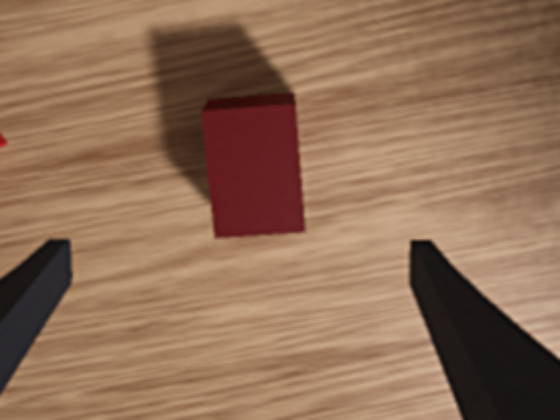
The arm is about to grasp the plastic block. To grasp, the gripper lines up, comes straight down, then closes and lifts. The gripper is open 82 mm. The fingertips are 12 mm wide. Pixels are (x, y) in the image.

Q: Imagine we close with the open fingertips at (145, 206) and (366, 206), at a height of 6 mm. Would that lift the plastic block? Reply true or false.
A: true
